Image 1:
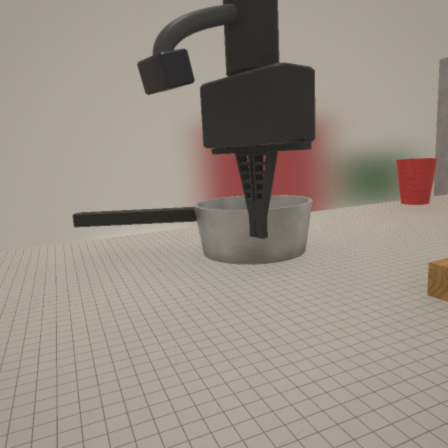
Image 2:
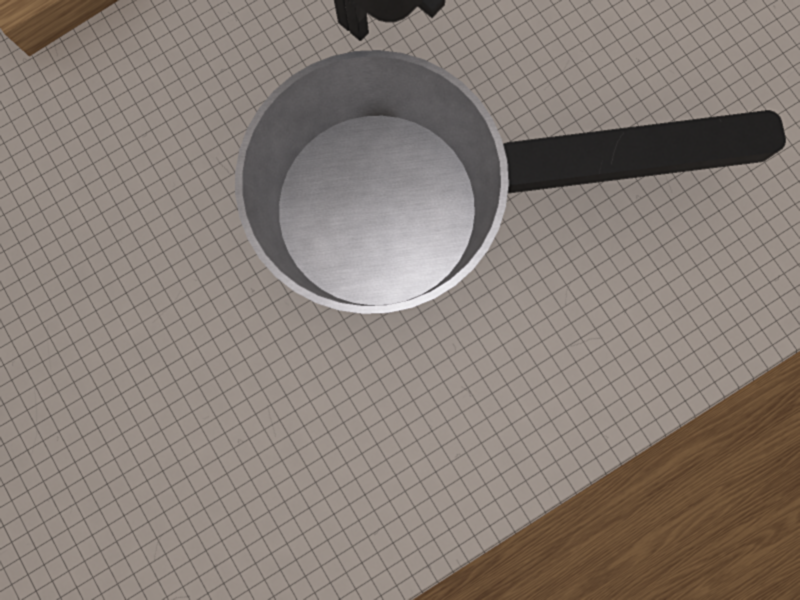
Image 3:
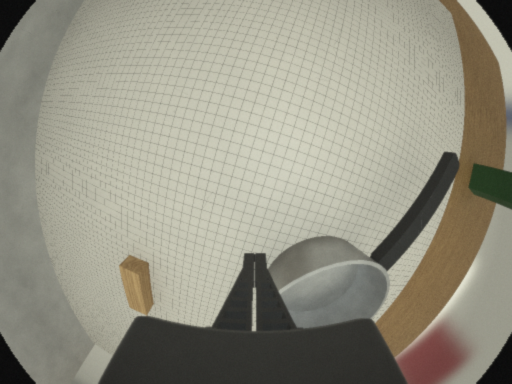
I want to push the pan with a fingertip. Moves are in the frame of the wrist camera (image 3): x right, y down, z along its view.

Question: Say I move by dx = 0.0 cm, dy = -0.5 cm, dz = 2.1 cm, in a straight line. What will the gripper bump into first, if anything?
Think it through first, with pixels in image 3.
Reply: Path of the gripper's tip: [254, 256] to [255, 242]
Height above the table: 3.5 cm to 1.3 cm
Nothing is in the way.
Answer: Nothing

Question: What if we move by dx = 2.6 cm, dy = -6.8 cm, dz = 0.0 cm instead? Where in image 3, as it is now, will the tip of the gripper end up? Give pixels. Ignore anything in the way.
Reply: [288, 169]

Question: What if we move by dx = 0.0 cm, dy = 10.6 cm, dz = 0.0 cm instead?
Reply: [255, 346]

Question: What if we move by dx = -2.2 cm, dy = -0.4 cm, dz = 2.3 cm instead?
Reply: [230, 243]
